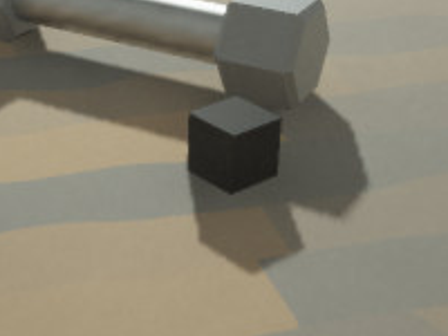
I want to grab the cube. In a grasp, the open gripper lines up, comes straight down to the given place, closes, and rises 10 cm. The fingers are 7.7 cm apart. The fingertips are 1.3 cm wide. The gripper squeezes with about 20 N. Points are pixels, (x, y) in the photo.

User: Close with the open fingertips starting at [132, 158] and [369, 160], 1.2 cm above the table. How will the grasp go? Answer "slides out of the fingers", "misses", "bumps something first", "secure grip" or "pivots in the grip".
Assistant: slides out of the fingers
